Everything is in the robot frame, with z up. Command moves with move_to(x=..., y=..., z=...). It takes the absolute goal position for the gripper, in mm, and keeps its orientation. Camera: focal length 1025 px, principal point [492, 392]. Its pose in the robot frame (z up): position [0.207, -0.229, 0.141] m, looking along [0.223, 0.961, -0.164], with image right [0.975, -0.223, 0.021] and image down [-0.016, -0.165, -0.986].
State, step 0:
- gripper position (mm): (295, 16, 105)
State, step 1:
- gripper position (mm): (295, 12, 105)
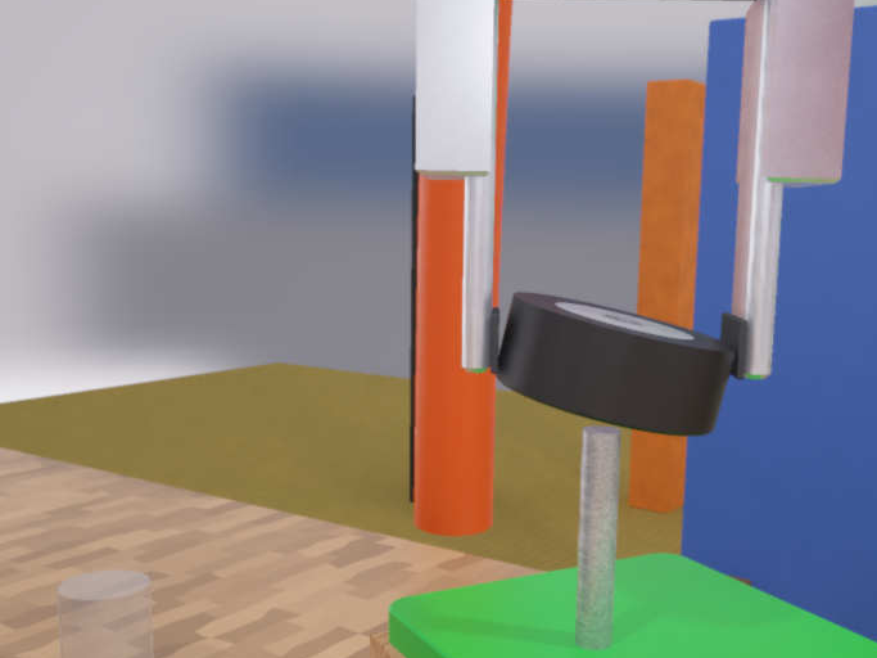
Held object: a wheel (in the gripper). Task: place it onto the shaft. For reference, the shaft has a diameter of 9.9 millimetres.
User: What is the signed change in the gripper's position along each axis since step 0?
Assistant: (0, -4, 0)

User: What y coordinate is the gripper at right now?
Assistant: 12
